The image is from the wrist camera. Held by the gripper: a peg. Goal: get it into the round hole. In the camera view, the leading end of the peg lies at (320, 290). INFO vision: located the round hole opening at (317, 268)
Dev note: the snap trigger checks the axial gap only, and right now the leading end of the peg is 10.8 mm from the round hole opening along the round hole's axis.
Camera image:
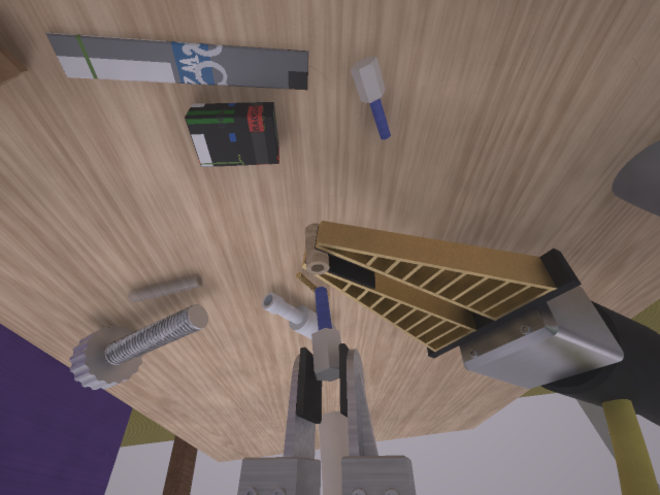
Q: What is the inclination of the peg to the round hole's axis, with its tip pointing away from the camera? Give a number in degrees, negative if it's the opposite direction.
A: +7
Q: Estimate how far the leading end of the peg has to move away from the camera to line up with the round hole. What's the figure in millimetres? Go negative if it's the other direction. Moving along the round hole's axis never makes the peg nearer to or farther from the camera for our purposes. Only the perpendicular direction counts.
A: -1.6
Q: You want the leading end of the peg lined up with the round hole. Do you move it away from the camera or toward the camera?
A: Toward
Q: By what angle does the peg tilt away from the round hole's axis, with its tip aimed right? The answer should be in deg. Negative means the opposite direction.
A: -2
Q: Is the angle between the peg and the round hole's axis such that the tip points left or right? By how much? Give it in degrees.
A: Left, 2 degrees
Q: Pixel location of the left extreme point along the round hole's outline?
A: (311, 268)
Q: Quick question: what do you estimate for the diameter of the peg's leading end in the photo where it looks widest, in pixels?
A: 12 px
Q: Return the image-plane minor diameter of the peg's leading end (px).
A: 8 px
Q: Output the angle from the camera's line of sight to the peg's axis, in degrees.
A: 52 degrees
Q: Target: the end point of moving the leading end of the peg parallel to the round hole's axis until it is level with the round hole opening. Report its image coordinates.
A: (319, 270)
